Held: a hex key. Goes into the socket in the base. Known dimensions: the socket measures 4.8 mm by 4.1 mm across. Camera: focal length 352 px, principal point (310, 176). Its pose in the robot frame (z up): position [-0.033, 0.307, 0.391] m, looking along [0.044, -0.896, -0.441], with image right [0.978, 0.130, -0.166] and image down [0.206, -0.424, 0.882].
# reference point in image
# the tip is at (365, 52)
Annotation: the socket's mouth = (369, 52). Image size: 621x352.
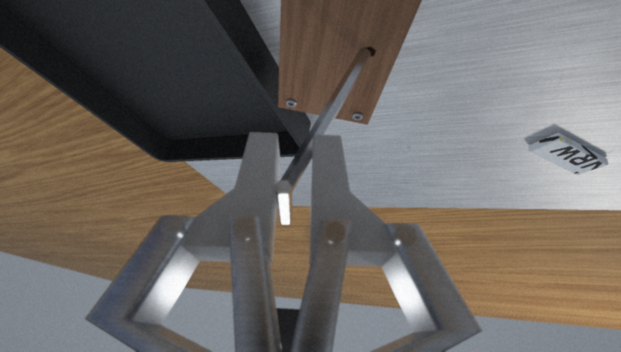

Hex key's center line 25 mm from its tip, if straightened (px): (356, 115)
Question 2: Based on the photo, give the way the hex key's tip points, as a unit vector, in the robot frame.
[0.29, 0.01, -0.96]
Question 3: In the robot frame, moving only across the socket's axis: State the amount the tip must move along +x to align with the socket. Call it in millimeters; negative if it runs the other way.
1
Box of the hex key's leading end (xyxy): [359, 47, 371, 57]
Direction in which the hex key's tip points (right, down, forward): [0.44, -0.79, 0.43]
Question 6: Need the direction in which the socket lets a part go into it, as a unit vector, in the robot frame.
[0.00, 0.00, -1.00]
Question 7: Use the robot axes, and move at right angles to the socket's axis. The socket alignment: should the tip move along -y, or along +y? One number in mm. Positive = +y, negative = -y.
0
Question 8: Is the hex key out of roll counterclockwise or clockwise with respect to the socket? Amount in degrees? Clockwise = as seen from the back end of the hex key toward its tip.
4° counterclockwise
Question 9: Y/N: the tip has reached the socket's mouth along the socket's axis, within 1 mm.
Yes
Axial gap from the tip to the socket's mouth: 1 mm
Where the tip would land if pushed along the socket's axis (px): (365, 51)
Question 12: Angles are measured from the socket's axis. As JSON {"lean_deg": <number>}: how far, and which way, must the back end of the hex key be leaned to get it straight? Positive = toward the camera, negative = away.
{"lean_deg": -2}
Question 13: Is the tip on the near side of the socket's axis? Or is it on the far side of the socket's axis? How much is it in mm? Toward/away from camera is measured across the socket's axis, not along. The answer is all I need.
0 mm
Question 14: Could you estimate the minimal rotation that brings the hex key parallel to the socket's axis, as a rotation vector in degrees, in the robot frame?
[-1, 17, 0]
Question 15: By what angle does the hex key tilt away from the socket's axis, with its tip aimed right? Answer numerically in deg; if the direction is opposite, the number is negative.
17
